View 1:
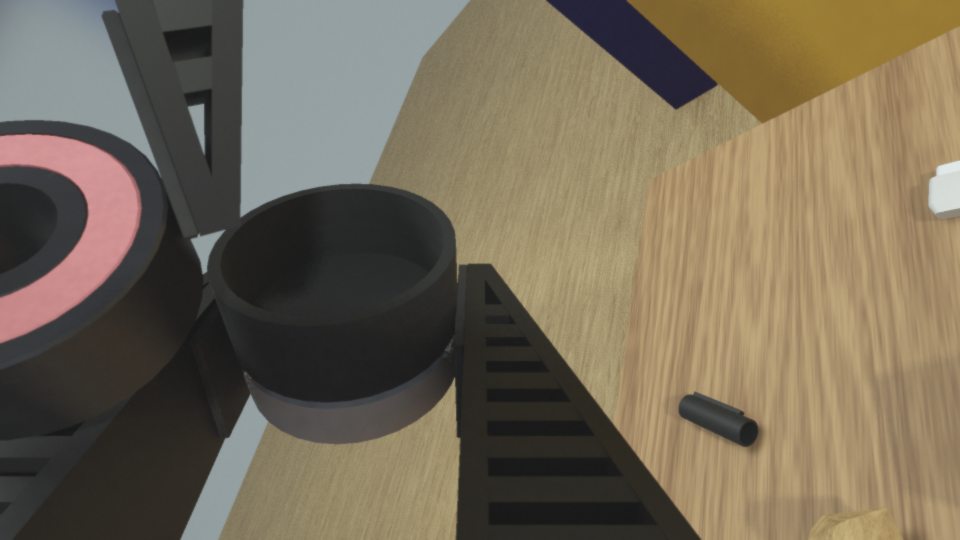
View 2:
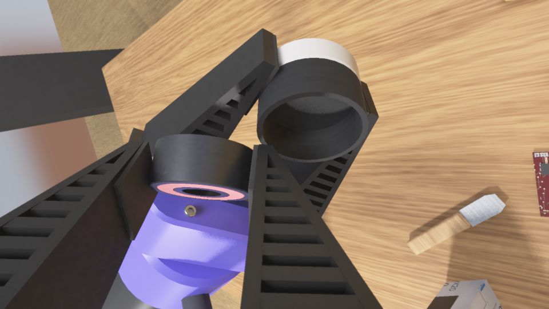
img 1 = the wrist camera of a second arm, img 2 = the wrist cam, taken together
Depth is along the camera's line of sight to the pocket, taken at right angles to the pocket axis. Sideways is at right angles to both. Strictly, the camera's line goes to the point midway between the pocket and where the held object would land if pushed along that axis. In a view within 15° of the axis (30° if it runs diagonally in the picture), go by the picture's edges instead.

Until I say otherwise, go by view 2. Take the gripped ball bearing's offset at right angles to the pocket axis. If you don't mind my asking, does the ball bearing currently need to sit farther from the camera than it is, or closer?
closer

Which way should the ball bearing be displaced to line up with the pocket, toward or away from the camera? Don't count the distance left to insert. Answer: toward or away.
toward

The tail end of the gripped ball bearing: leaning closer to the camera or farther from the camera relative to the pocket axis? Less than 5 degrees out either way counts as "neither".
Farther

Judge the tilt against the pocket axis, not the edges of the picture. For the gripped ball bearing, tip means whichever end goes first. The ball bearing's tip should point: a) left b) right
a

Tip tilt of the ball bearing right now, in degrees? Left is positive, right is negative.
-1.8°
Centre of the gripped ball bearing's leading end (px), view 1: (55, 303)
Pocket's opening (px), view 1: (335, 242)
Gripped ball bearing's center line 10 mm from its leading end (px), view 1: (2, 248)
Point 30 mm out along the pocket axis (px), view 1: (292, 15)
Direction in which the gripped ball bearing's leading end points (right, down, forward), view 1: [-0.12, 0.57, 0.81]
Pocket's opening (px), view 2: (311, 132)
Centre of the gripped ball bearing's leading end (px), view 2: (207, 151)
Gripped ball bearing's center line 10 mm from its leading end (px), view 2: (202, 183)
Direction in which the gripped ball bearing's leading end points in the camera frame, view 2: [0.07, -0.96, 0.29]
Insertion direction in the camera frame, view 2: [0.01, -0.82, 0.57]
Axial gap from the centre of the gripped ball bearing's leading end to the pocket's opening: 5.4 mm
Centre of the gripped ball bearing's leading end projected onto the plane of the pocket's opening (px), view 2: (209, 137)
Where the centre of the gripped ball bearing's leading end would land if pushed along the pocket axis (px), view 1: (76, 339)
